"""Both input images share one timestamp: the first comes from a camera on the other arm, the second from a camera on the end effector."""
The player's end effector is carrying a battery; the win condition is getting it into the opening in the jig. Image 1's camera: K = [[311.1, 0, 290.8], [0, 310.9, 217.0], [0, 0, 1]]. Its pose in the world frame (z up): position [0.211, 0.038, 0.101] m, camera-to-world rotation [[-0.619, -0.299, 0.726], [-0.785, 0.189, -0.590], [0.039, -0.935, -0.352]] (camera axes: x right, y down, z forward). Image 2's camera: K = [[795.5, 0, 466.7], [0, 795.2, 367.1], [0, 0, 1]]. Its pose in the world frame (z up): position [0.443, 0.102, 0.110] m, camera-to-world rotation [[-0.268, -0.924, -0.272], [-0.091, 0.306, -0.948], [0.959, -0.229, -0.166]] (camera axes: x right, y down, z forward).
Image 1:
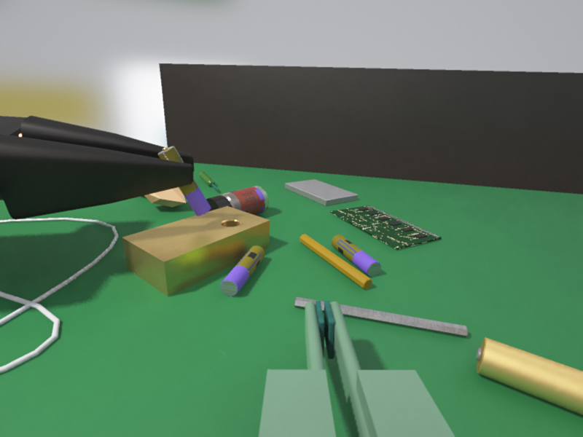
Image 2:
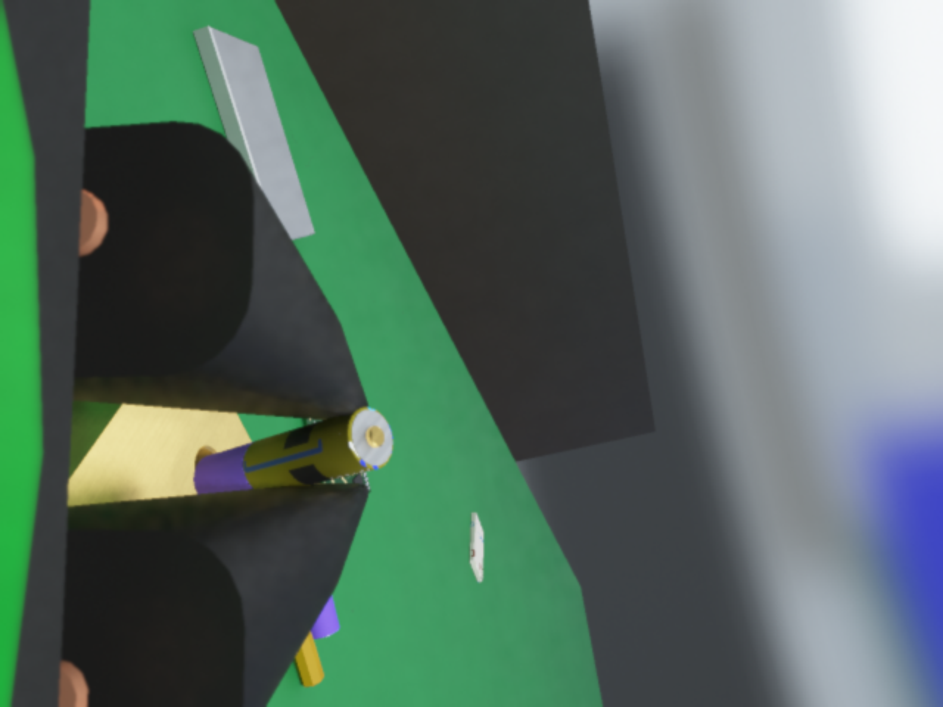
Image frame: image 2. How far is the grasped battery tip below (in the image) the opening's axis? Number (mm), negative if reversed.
+1.3
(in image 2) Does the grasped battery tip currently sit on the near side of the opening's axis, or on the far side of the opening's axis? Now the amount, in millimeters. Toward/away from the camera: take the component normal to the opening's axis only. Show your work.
Image 2: tip at (215, 480), opening at (211, 475)
Image 1: tip at (204, 211), opening at (230, 223)
Let g be the gap along the axis, d the offset away from image 2's camera, and s the offset downward in image 2
s ≈ 1.3 mm
In image 2 it looks 0.6 mm out along the axis: 0.88 g + 0.48 d = 0.6
In image 1 it looks -16.7 mm across the axis (right is positive): 0.99 d + 0.13 s = -16.7
Solving: g = 10.0 mm, d = -17.0 mm
Answer: near side, 17.0 mm
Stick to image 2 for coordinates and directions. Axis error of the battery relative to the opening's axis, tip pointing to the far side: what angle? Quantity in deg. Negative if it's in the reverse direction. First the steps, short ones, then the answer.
If it were straight, the battery would be seen about 62° from end-on
It's seen about 36° from end-on
Its tail end leans 62 - 36 = 26° to the near side, so its tip points to the far side
Answer: +26
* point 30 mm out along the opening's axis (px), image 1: (229, 179)
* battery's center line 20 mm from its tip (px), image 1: (187, 185)
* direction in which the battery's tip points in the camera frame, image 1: [0.39, 0.82, 0.42]
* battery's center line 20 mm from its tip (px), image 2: (280, 462)
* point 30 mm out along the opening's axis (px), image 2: (337, 446)
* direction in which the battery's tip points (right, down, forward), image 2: [-0.78, 0.25, 0.58]
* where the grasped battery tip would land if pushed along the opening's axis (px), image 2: (170, 490)
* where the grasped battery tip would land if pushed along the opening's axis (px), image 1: (204, 226)
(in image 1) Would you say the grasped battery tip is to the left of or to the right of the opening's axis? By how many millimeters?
left, 16.9 mm
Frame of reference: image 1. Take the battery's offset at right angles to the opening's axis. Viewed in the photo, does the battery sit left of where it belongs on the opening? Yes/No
Yes
